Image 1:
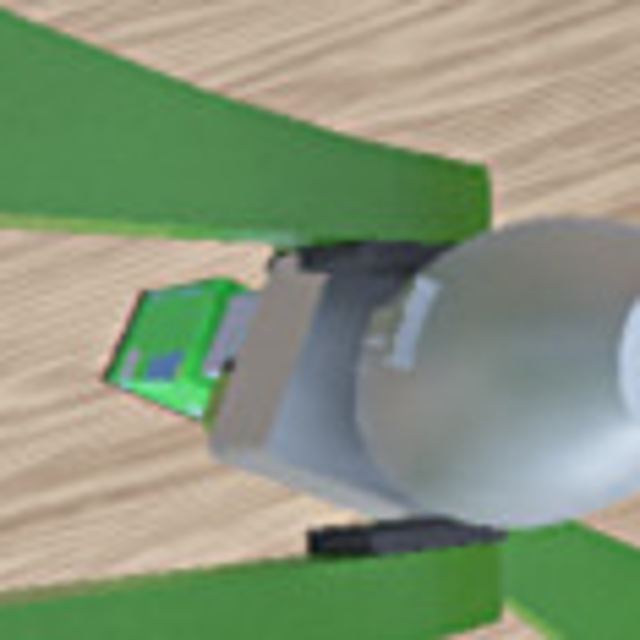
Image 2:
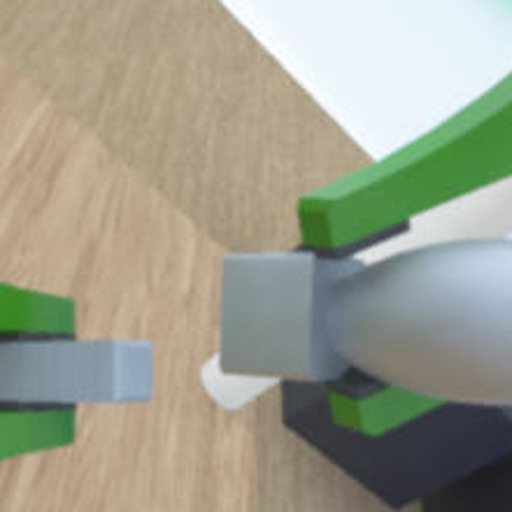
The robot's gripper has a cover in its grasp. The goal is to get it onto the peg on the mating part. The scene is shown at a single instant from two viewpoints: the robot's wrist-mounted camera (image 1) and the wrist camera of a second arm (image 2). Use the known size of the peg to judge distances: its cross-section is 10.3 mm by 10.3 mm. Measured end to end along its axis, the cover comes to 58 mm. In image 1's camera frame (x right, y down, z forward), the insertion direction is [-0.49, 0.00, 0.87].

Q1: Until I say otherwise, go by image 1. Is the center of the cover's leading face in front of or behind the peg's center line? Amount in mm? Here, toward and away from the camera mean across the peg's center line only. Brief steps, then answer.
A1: Image 1: leading end at (336, 392), peg at (402, 341)
Image 2: leading end at (251, 315), peg at (137, 371)
Let g be the gap along the axis, d the offset away from image 1's camera, and s the offset downward in image 1
s ≈ 4.6 mm
In image 1 it looks -6.0 mm out along the axis: 0.33 g + 0.94 d - 0.03 s = -6.0
In image 2 it looks 18.7 mm out along the axis: 0.8 g - 0.54 d - 0.26 s = 18.7
Solving: g = 16.7 mm, d = -12.1 mm
So: 12.1 mm in front
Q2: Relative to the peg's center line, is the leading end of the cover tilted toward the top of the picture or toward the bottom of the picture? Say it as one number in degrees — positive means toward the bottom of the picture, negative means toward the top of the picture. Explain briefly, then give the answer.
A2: Leading end at (336, 392)
50 mm back along its center line: (617, 362)
If it were straight, that would be at (571, 394)
The difference has a component of 30.6 px toward the top of the picture
At about 15.28 px/mm, that's 30.6 / 15.28 = 2.0 mm
Its rear end leans asin(2.0 / 50) = 2° that way, so its leading end points toward the bottom of the picture
So: 2
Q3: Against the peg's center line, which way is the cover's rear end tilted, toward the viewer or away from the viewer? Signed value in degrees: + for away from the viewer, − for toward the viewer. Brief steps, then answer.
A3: If it were straight, the cover would be seen about 17° from end-on
It's seen about 21° from end-on
Its rear end leans 21 - 17 = 4° away from the viewer, so its leading end points toward the viewer
So: 4
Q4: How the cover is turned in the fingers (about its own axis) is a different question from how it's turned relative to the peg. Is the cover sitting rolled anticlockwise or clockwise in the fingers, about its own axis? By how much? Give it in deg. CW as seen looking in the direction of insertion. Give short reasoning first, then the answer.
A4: Across its leading end, its midline runs from (300, 492) to (370, 294)
Square in the fingers, that would run from (340, 498) to (331, 285)
So it's rolled about 23° clockwise
So: 23° clockwise
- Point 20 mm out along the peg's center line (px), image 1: (477, 336)
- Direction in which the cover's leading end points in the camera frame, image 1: [-0.55, 0.04, 0.84]
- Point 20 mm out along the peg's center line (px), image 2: (242, 371)
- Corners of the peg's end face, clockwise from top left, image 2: (122, 345), (152, 347), (152, 396), (122, 397)
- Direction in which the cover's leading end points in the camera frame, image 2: [-0.81, -0.05, 0.59]
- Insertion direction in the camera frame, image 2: [-0.84, 0.01, 0.55]
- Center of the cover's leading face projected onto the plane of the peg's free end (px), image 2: (168, 318)
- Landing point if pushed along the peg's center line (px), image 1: (283, 391)
